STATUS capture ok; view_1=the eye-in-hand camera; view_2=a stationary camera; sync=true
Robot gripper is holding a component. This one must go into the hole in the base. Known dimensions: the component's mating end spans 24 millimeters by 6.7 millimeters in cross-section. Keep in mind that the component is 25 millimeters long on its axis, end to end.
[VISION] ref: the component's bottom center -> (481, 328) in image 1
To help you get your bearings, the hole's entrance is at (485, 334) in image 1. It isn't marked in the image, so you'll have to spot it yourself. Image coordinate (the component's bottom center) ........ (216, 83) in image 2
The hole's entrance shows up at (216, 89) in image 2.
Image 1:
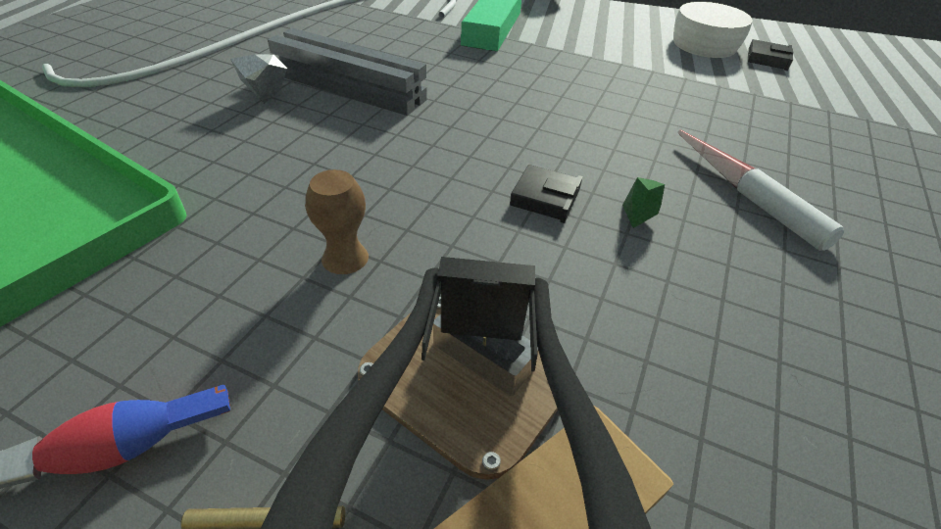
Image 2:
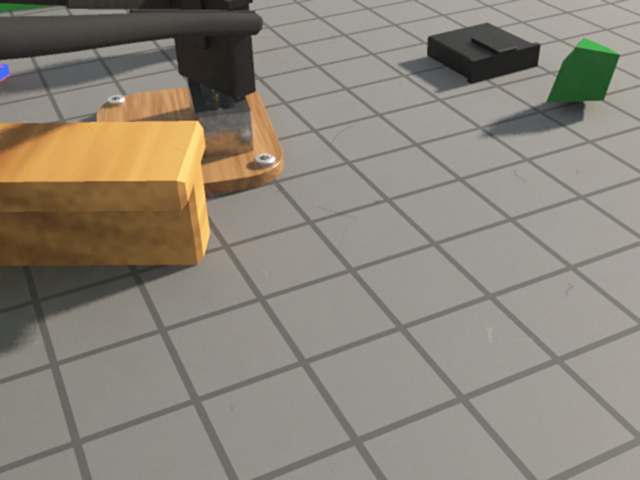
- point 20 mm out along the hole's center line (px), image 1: (490, 289)

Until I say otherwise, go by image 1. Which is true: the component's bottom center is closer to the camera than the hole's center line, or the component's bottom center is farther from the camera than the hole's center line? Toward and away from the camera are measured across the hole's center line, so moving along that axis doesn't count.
farther

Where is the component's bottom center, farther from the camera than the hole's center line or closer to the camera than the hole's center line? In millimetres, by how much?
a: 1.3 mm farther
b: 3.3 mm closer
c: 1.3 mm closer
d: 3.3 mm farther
a
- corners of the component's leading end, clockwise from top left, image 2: (177, 74), (198, 67), (257, 91), (236, 100)
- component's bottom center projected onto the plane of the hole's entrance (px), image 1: (481, 330)
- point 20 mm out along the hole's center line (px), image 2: (207, 12)
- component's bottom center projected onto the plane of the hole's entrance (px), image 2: (216, 86)
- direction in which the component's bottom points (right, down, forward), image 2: [0.03, 0.82, 0.57]

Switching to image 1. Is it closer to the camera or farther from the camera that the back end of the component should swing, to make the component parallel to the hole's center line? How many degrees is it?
0.0°

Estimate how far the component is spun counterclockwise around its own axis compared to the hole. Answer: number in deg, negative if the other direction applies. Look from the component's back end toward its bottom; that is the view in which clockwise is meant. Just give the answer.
31.9

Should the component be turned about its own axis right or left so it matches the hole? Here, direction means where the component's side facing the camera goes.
left
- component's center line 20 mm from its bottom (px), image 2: (208, 6)
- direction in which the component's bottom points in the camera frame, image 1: [-0.05, 0.70, 0.71]
